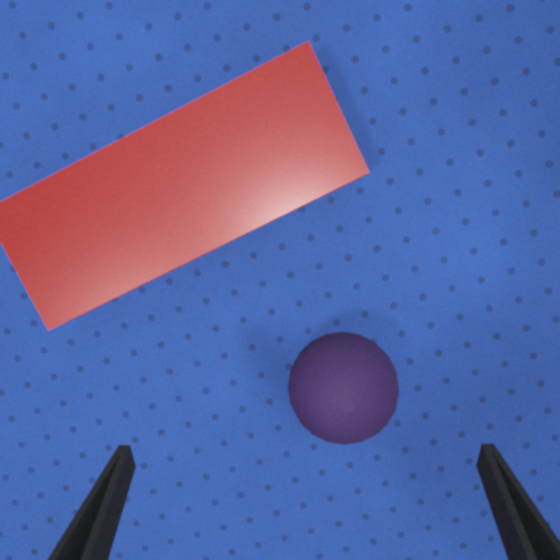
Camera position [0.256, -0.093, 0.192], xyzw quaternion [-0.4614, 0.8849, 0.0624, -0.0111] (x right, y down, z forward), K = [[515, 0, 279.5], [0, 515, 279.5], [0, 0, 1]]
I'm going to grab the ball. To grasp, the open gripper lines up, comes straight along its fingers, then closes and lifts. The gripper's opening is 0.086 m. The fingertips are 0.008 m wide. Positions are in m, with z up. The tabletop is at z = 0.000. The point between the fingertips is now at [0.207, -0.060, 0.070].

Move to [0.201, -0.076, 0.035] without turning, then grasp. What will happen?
It slips out of the fingers as they lift.

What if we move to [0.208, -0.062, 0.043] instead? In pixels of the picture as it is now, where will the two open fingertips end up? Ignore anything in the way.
[162, 407] and [449, 405]

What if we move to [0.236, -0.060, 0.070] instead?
[61, 361] and [411, 357]

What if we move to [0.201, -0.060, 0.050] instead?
[167, 438] and [465, 437]

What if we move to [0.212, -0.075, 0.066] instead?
[172, 398] and [513, 396]

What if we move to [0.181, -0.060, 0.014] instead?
[224, 441] and [463, 440]

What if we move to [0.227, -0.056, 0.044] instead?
[110, 370] and [399, 367]

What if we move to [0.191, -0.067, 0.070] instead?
[191, 491] and [536, 490]
